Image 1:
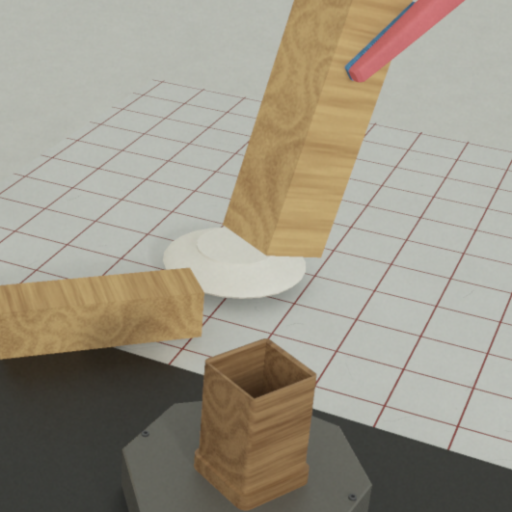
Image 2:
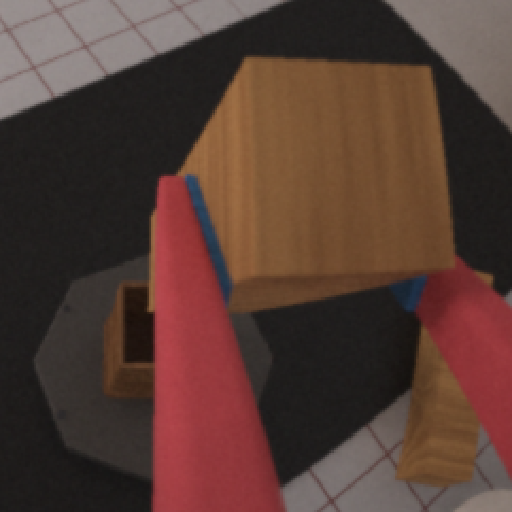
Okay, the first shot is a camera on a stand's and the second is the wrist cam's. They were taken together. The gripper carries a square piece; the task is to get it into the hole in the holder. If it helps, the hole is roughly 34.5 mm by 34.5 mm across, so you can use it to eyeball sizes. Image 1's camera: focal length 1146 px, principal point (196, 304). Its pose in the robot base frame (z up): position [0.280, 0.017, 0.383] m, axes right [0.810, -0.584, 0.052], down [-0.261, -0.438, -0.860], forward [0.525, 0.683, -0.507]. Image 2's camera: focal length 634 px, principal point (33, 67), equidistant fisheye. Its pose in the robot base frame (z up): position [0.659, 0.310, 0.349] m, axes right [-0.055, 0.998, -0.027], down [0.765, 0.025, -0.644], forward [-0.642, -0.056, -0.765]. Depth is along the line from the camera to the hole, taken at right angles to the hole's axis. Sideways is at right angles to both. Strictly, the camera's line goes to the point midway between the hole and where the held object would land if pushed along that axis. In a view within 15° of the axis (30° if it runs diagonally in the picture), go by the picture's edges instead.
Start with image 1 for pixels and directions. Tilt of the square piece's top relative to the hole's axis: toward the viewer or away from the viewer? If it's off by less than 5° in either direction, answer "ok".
away
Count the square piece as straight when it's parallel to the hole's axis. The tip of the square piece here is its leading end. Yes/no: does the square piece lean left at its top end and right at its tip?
no
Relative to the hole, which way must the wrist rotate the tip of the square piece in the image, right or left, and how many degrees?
Right, 13 degrees
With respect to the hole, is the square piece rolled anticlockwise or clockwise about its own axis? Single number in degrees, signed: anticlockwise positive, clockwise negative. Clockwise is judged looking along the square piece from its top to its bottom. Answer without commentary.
-2
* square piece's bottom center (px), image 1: (271, 241)
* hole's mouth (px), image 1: (260, 367)
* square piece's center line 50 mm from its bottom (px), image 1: (307, 133)
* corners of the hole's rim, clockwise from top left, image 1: (209, 360), (266, 340), (312, 374), (254, 397)
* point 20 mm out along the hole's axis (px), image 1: (264, 331)
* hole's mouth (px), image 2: (164, 323)
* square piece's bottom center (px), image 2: (197, 265)
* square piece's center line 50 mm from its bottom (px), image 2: (234, 243)
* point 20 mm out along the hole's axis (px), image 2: (172, 308)
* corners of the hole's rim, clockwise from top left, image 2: (124, 286), (201, 285), (206, 361), (124, 362)
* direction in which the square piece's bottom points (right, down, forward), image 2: [0.06, 0.41, 0.91]
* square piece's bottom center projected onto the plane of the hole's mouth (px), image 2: (166, 323)
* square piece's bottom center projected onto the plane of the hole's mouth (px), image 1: (259, 366)
